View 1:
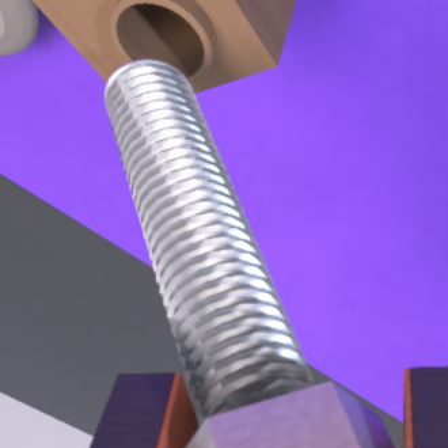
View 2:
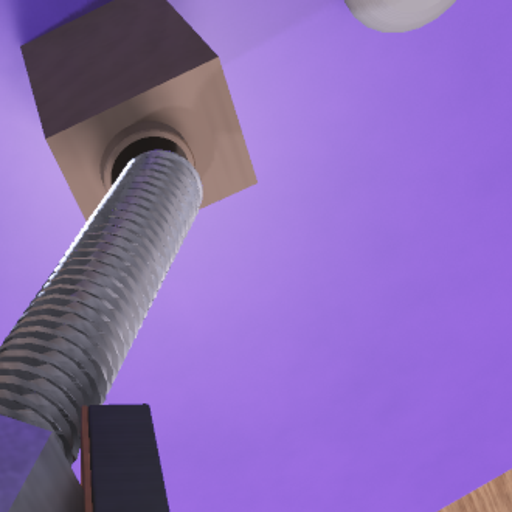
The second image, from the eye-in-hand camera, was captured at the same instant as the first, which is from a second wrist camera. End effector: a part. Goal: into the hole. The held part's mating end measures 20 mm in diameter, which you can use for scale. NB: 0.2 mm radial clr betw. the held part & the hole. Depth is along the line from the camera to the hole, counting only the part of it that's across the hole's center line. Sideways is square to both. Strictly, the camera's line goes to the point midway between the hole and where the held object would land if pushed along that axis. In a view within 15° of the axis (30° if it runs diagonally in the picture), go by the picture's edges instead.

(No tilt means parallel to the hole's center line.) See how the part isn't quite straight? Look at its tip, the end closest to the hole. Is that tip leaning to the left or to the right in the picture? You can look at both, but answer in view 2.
Right
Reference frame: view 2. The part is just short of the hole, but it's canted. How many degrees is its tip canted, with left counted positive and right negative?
-25°
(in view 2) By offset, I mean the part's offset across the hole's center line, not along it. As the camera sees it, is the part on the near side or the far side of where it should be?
the near side
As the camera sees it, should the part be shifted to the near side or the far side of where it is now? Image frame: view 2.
the far side
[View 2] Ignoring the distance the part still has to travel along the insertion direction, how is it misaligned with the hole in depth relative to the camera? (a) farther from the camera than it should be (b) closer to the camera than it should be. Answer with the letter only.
b
